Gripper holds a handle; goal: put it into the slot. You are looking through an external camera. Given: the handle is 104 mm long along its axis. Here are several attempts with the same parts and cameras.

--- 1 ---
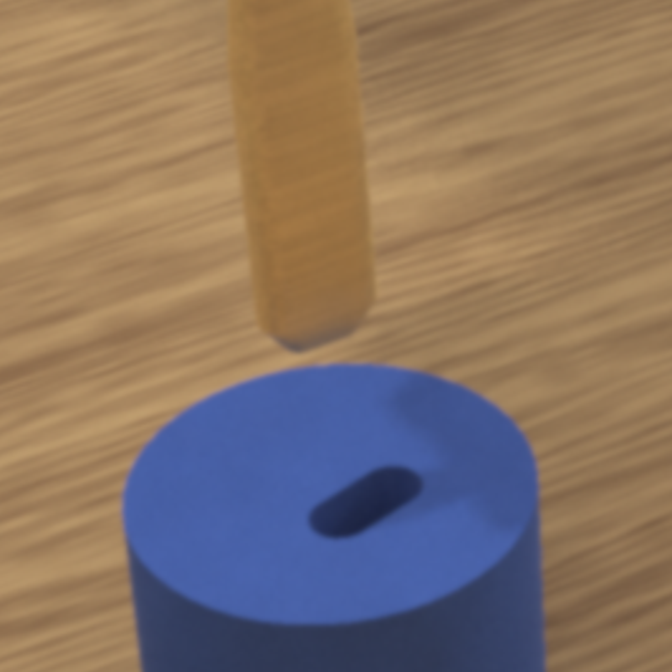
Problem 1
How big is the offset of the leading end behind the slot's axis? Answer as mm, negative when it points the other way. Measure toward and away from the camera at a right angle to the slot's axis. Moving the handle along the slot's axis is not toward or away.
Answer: -3.4
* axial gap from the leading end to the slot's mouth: 26.8 mm

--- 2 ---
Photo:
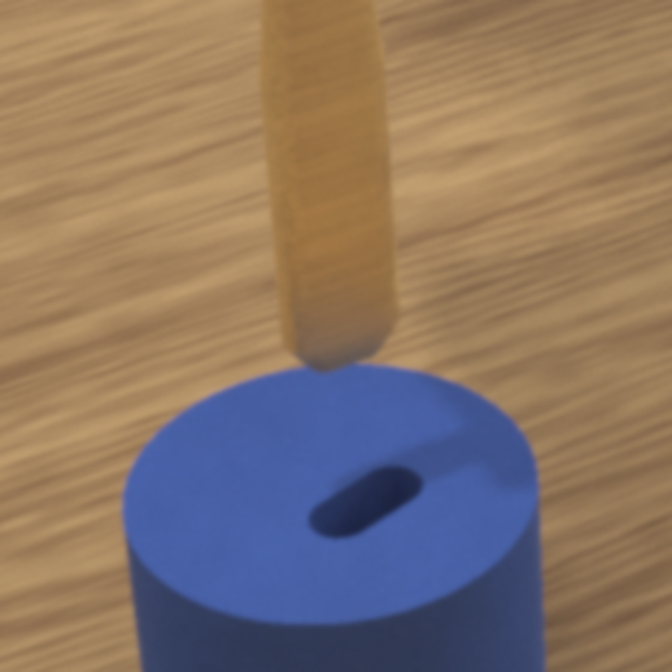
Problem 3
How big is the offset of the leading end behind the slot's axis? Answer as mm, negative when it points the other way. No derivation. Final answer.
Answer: 2.2
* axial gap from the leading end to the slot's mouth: 19.5 mm

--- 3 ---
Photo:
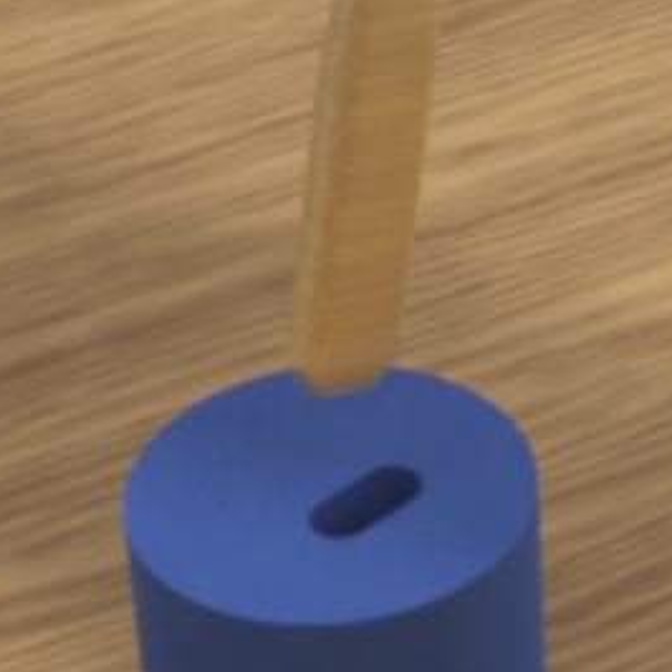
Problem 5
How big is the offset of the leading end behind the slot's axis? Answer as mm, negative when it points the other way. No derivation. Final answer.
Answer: -2.5
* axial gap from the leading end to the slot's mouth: 19.0 mm

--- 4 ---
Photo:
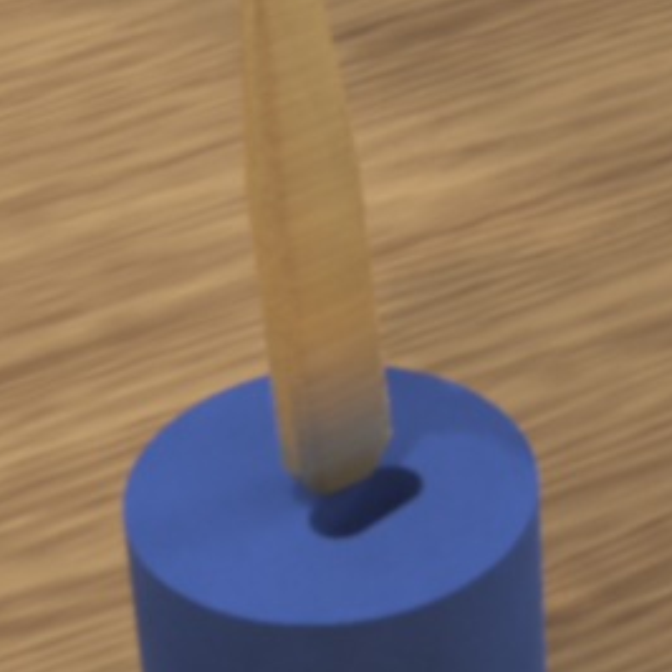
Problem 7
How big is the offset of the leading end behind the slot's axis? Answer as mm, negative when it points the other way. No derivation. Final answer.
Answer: 4.0
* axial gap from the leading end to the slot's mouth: 0.6 mm

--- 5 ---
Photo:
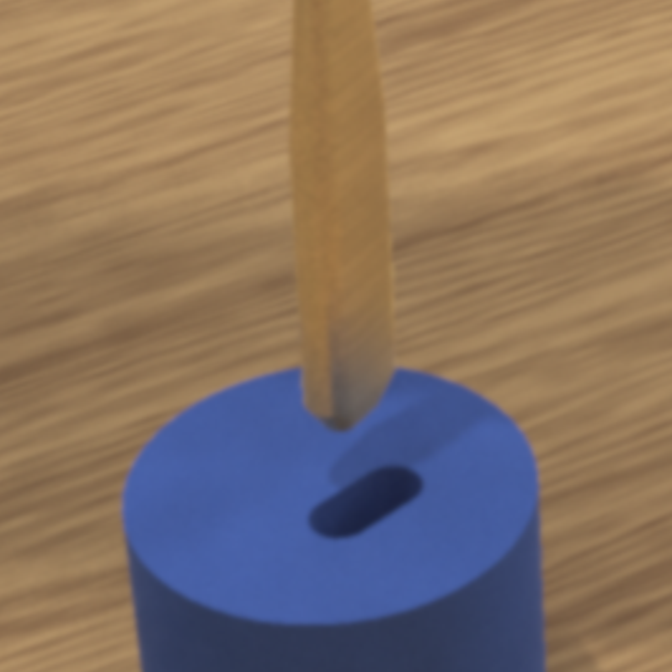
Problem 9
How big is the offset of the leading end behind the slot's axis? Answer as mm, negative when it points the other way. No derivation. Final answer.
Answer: 7.5
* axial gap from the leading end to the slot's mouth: 7.5 mm

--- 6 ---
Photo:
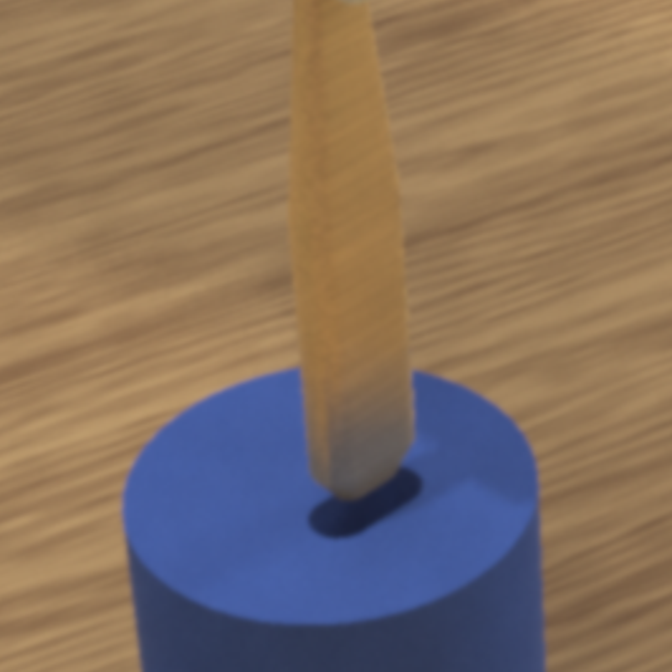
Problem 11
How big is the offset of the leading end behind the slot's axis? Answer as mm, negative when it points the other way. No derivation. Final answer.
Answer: 0.0
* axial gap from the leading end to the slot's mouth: 3.2 mm

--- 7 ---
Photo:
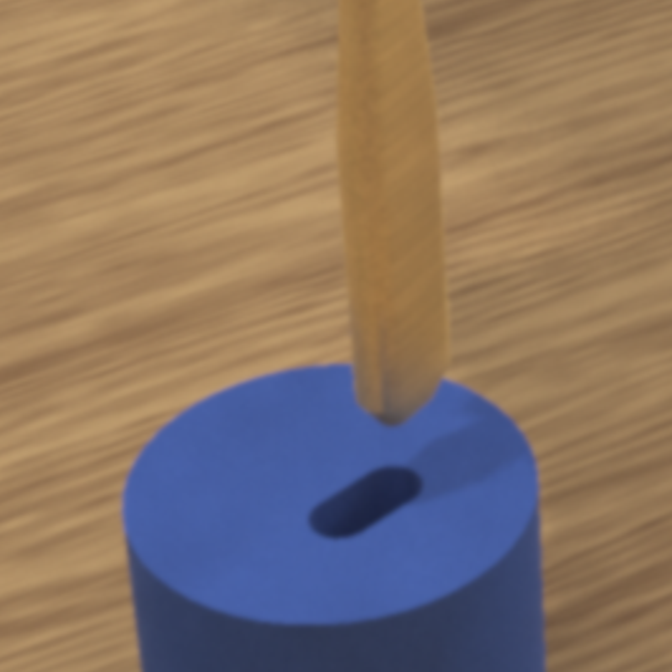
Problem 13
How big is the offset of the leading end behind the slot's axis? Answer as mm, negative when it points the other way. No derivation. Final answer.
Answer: 3.8
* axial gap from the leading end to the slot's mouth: 10.7 mm

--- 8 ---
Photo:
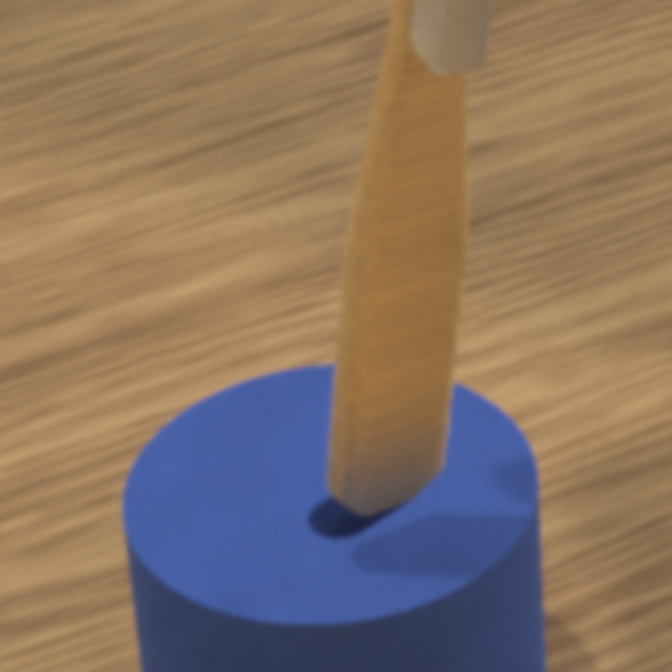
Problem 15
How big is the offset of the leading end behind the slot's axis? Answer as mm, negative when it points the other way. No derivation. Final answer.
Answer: -8.5
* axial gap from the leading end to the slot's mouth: 7.4 mm
